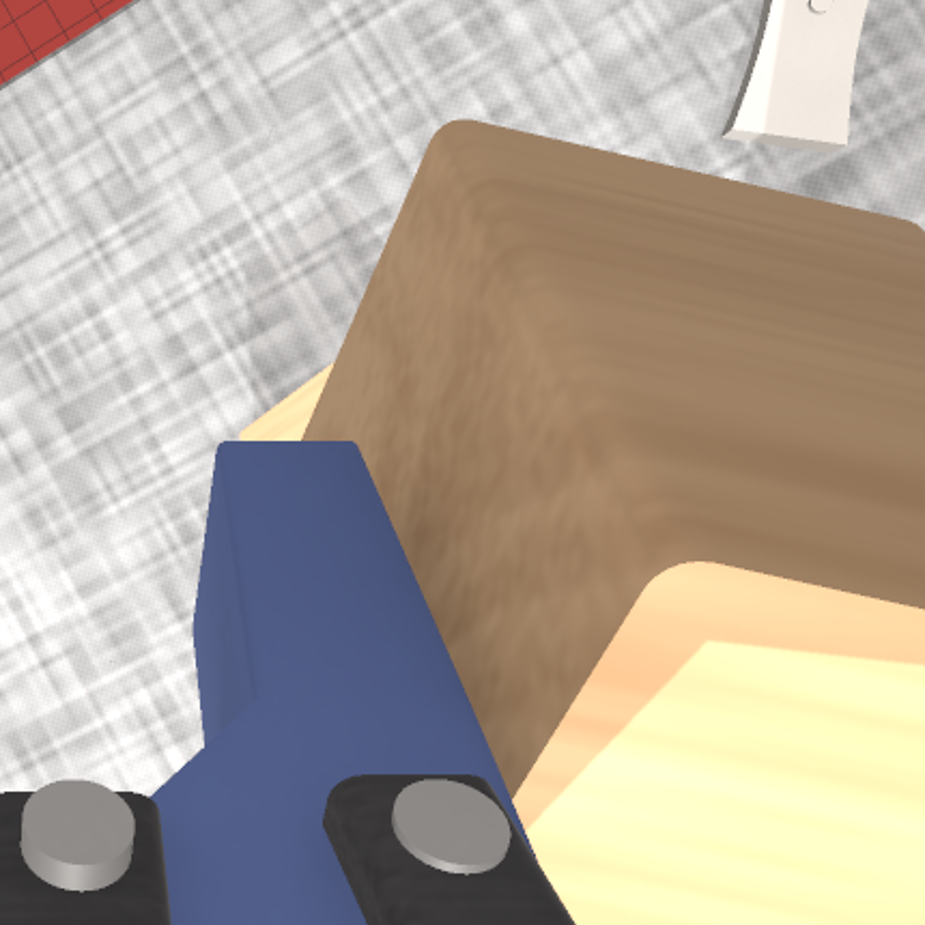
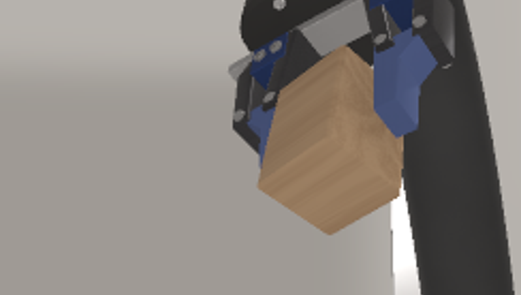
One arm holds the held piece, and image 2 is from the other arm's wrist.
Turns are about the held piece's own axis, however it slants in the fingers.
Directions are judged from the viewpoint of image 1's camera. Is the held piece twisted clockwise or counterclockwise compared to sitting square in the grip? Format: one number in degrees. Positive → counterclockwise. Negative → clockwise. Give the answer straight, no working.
-12
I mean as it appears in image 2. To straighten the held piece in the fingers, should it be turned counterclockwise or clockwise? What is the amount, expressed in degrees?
clockwise, 12°
